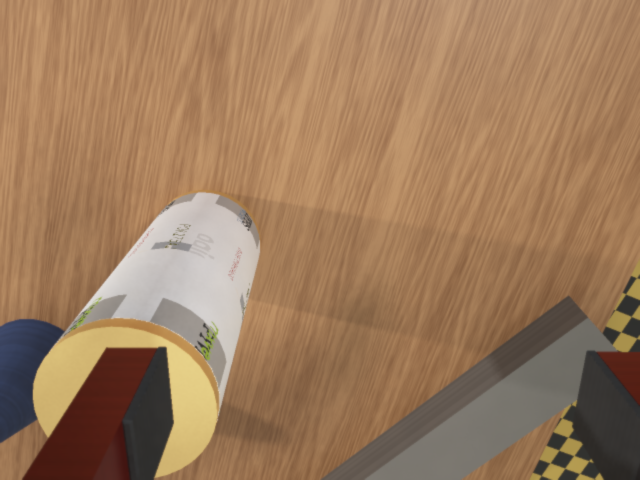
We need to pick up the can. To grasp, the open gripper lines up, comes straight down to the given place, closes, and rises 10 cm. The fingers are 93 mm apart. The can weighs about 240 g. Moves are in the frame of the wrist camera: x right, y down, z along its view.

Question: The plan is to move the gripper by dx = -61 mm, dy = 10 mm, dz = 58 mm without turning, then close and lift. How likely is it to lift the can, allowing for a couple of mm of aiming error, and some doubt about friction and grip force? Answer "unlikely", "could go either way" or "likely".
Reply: likely

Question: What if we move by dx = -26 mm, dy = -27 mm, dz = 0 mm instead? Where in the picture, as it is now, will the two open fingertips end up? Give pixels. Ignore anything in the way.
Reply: [58, 265] and [465, 268]

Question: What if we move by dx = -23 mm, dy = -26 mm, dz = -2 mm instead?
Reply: [68, 274] and [482, 277]
